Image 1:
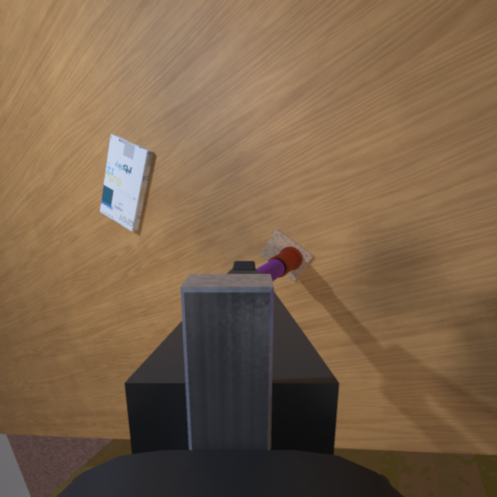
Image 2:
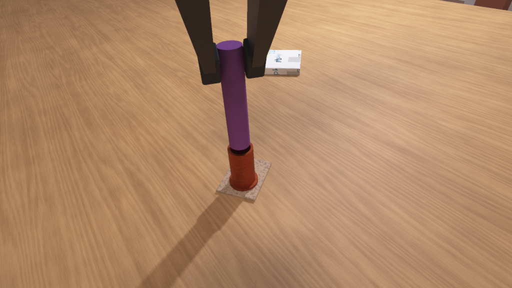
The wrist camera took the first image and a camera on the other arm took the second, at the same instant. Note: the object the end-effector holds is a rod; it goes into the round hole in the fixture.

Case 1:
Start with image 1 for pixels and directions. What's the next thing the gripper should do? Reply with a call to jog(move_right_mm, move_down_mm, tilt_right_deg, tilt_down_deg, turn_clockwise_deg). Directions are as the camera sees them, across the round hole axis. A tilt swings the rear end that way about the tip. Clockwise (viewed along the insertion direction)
jog(0.0, 0.0, 0, 0, 0)
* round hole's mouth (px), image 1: x=277, y=266
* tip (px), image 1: x=275, y=268
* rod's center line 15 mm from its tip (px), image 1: x=268, y=273
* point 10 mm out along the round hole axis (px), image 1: x=272, y=270
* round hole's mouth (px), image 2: x=240, y=147
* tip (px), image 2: x=239, y=143
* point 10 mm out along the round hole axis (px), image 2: x=239, y=135
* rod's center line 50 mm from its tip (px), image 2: x=232, y=74
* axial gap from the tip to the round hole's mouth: 3.6 mm
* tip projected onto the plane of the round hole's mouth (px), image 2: x=240, y=147
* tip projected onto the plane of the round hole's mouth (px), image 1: x=277, y=266
